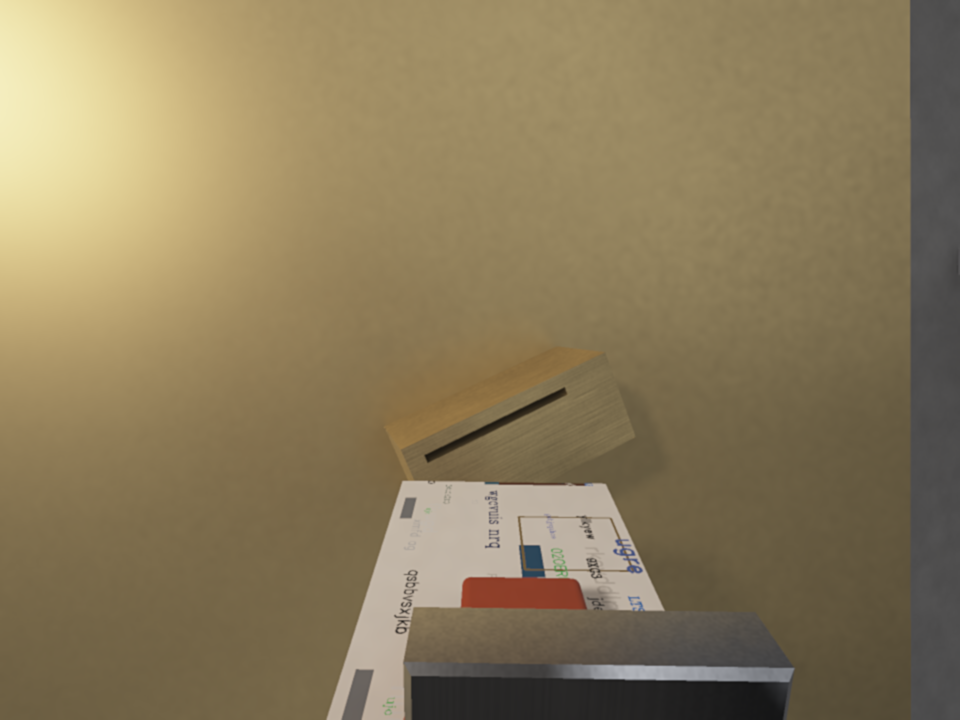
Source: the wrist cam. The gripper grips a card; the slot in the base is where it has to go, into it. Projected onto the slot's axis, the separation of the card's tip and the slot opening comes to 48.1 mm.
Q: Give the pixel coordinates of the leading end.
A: (503, 483)
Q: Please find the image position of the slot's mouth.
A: (498, 423)
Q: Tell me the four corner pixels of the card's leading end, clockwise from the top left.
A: (408, 480), (600, 483), (599, 486), (408, 483)
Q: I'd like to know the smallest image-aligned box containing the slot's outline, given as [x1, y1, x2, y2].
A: [424, 386, 567, 463]
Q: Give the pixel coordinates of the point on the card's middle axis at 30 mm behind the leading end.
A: (508, 543)
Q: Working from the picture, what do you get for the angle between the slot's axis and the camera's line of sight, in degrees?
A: 21°
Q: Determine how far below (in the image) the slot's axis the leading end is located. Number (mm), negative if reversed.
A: +6.7
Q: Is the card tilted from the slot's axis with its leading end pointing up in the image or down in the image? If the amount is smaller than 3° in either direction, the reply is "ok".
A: Up
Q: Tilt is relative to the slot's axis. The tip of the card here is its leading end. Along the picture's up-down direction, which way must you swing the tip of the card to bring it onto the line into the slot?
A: Downward
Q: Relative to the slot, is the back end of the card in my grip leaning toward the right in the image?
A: No
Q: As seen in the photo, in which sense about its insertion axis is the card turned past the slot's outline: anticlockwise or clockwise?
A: clockwise
